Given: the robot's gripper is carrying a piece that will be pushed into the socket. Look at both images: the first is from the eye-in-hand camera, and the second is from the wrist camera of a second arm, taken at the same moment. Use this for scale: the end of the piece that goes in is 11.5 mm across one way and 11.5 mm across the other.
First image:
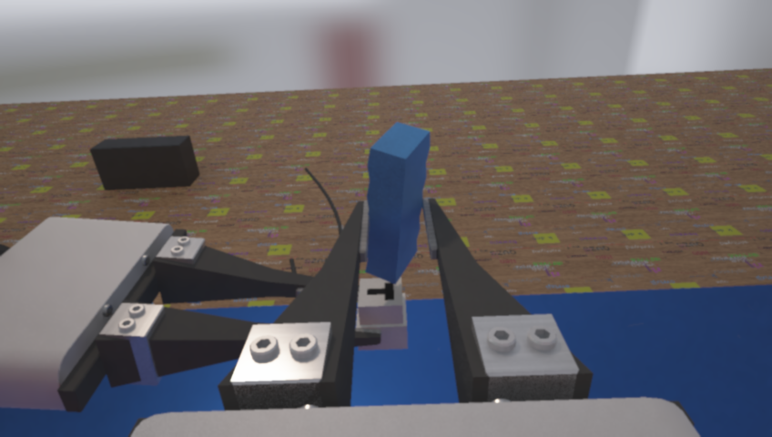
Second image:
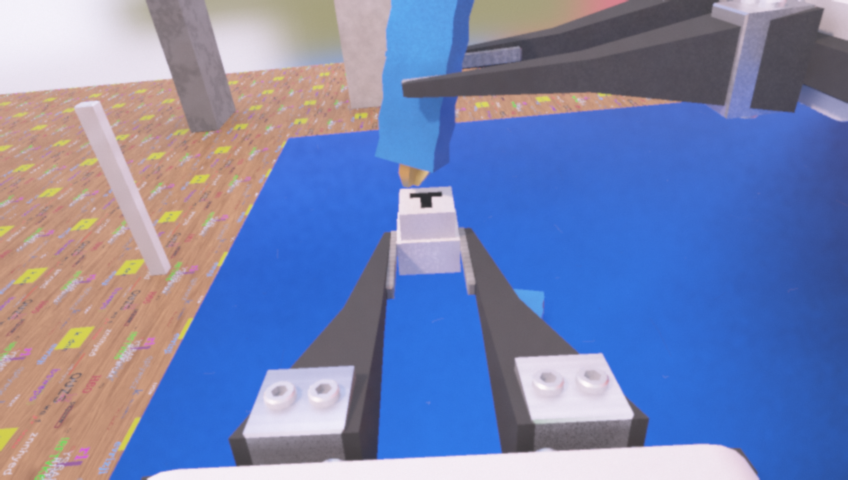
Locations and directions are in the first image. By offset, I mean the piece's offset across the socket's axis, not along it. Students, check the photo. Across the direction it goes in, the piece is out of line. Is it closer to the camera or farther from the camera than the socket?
Farther
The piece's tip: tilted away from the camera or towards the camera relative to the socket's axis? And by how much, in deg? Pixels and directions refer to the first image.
10 degrees away
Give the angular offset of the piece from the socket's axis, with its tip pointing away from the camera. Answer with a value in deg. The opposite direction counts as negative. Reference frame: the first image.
+10
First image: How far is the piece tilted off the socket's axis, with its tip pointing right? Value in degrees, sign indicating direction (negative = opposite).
-5
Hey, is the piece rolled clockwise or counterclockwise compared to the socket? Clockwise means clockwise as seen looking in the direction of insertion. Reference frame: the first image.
Clockwise
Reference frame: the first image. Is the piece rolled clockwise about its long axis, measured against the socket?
Yes
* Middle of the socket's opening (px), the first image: (380, 291)
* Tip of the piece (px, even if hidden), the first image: (390, 275)
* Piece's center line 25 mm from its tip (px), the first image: (393, 234)
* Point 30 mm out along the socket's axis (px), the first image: (376, 233)
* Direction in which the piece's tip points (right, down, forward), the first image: [-0.04, 0.75, 0.66]
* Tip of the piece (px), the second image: (409, 184)
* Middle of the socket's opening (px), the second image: (426, 200)
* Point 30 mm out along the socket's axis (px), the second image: (421, 116)
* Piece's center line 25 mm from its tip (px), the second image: (418, 114)
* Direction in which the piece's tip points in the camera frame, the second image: [-0.13, 0.88, 0.46]
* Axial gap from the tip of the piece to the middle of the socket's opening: 4 mm
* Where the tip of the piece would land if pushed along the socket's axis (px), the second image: (410, 194)
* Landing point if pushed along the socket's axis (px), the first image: (391, 282)
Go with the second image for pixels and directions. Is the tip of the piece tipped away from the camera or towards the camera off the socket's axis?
Towards
